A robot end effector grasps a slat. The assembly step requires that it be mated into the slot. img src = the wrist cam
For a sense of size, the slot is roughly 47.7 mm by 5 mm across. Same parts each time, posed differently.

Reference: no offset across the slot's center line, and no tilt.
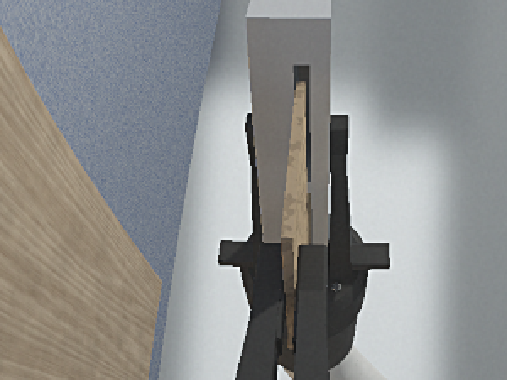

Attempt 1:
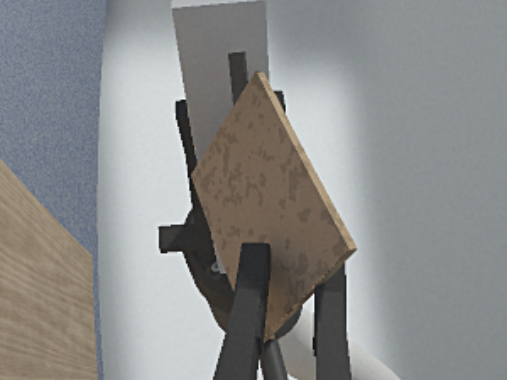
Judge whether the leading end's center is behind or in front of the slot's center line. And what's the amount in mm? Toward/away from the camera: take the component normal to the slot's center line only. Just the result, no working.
1 mm behind

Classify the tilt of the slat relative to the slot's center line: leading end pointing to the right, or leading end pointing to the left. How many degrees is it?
13° left

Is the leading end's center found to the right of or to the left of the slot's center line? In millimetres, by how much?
6 mm left

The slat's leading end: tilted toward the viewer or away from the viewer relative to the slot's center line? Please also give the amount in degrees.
6° toward

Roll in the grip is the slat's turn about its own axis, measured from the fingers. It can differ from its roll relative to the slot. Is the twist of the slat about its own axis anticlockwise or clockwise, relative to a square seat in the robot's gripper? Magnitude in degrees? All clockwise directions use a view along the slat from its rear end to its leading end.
34° clockwise

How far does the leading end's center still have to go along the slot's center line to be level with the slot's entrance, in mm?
2 mm
